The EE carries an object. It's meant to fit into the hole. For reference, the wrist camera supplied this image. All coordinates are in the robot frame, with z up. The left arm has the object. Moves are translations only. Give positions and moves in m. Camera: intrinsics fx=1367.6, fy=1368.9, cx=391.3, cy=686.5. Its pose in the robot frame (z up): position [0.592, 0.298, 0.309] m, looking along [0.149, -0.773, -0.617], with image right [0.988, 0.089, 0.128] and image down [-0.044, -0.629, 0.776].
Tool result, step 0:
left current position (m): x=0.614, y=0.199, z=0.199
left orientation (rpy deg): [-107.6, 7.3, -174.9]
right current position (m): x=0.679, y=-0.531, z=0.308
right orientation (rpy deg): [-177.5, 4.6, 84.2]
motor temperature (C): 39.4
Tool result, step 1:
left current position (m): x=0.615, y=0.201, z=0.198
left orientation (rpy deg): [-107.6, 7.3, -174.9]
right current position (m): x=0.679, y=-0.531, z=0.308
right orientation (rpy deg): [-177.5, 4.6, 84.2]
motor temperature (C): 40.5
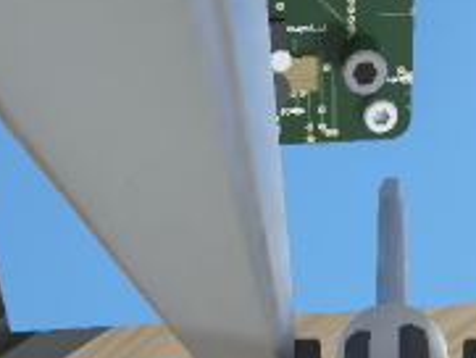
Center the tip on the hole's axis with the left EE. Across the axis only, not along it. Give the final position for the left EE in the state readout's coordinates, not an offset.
x=0.614, y=0.204, z=0.198
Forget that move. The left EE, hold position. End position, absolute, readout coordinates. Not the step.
x=0.615, y=0.201, z=0.198
